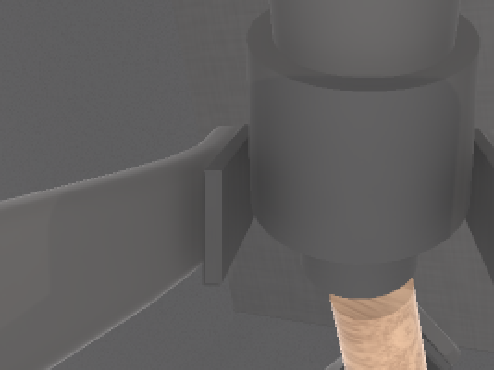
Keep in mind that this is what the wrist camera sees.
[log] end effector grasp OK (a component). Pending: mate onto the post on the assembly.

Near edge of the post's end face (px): x=377, y=318
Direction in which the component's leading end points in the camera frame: [-0.05, 0.88, 0.48]
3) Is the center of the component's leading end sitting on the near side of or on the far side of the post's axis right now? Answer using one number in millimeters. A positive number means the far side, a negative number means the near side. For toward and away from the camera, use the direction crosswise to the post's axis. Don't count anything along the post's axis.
-2.1
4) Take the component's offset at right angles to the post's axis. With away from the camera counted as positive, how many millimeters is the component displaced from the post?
-2.1 mm
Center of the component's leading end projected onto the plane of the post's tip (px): x=367, y=298
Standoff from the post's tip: 9.0 mm
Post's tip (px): x=372, y=289
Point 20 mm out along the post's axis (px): x=355, y=197
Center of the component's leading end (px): x=359, y=258
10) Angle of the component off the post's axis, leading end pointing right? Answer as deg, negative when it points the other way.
-9
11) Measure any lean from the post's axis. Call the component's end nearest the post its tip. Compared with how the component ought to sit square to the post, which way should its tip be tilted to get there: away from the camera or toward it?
Toward it
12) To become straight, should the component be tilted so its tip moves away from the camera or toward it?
It should be tilted so its tip moves toward the camera.
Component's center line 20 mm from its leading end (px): x=361, y=161
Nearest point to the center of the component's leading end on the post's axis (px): x=364, y=249
